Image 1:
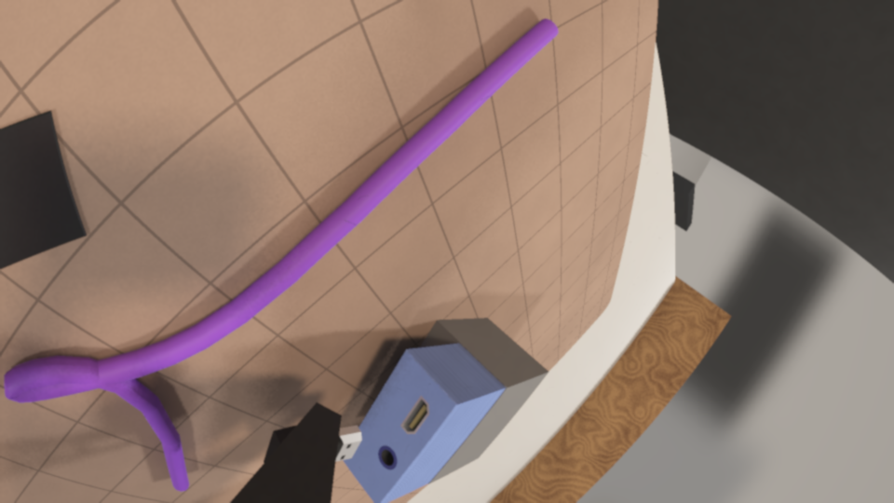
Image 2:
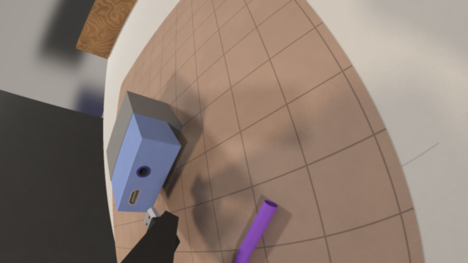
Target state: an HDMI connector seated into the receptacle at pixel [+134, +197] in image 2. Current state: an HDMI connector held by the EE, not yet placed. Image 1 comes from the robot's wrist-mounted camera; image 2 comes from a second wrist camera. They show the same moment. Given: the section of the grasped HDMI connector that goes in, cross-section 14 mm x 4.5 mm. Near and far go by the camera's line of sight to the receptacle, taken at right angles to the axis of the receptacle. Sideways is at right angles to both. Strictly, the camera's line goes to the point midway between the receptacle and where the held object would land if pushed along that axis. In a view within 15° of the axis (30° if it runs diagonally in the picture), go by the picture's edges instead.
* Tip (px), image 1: (353, 443)
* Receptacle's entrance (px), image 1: (416, 417)
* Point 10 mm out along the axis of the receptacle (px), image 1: (396, 423)
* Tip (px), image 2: (148, 215)
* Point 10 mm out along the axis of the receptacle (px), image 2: (137, 208)
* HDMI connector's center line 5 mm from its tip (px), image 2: (151, 221)
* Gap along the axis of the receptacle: 22.9 mm
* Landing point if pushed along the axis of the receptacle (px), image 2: (139, 189)
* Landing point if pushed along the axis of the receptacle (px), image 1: (402, 429)
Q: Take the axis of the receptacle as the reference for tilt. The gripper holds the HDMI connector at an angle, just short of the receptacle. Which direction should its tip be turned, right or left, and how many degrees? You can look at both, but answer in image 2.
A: Right, 7 degrees
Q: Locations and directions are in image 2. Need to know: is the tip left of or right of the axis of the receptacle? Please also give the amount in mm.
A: 5.3 mm right
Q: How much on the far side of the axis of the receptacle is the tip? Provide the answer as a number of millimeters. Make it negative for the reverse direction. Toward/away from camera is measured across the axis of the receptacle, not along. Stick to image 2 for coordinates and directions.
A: -6.6
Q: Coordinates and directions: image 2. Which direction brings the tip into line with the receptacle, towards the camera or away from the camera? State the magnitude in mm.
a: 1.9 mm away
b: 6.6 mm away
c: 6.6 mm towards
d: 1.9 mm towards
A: b
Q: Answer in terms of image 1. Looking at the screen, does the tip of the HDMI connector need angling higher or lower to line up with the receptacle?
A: Higher
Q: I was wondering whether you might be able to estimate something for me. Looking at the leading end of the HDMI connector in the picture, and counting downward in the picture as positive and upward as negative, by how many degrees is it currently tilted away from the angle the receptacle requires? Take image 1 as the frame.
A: +3°
